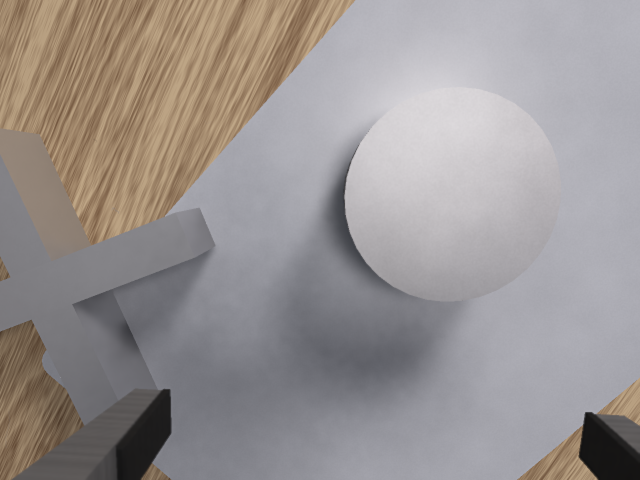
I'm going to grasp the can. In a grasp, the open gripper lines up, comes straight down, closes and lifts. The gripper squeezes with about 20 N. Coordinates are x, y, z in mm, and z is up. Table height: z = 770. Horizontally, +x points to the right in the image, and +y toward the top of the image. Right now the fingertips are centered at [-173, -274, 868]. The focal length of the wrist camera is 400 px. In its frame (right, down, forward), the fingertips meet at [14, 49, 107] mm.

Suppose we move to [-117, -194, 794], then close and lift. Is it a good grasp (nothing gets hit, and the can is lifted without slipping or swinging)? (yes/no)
no

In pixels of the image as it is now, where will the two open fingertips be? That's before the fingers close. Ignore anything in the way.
[362, 137] and [629, 145]

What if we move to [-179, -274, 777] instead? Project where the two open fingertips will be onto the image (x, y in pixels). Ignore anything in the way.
[234, 306] and [455, 316]
